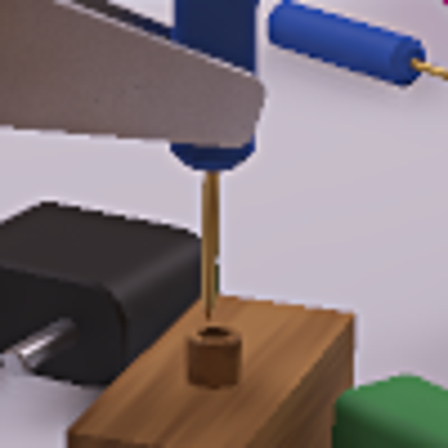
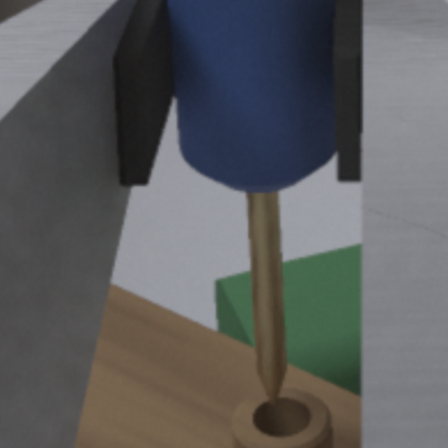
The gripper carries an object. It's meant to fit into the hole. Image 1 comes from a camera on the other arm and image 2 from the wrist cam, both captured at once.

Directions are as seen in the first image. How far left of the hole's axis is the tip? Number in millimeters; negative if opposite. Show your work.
Tip at (208, 319), hole at (213, 333)
Gap along the axis ≈ 1.9 mm
Pushed straight in, it lands at (208, 332)
Its miss has a component of 5.8 px left
Scale that way ≈ 7.27 px/mm
Offset = 5.8 / 7.27 = 0.8 mm
Answer: 0.8
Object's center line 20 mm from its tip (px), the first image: (211, 179)
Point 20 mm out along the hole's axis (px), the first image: (217, 193)
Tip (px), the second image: (273, 404)
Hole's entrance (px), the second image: (281, 417)
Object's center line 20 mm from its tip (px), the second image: (262, 187)
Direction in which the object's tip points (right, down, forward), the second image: [0.03, 0.86, 0.51]
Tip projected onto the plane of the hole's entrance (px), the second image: (274, 423)
